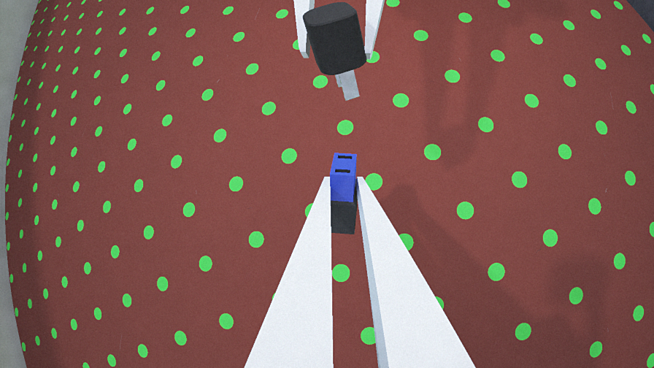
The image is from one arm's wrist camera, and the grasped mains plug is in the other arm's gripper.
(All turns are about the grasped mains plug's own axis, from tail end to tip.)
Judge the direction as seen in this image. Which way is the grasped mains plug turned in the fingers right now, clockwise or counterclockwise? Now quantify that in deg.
counterclockwise, 20.3°
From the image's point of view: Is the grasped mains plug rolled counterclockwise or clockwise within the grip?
counterclockwise
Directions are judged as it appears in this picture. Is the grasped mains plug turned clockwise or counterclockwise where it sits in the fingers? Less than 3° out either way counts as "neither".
counterclockwise
